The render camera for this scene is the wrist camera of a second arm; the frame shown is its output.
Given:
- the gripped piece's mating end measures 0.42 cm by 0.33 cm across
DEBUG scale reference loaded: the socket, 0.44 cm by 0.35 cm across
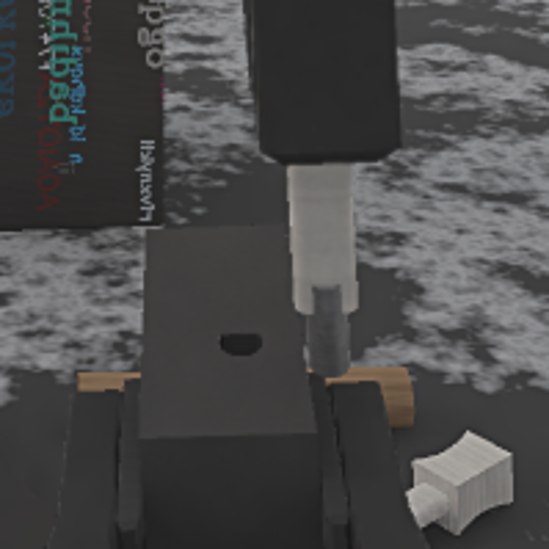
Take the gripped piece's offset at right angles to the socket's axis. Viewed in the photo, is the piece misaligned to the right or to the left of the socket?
Right
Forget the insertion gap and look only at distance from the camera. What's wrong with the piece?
Too close to the camera.
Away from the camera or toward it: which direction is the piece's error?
Toward the camera.
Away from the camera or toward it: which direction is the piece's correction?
Away from the camera.
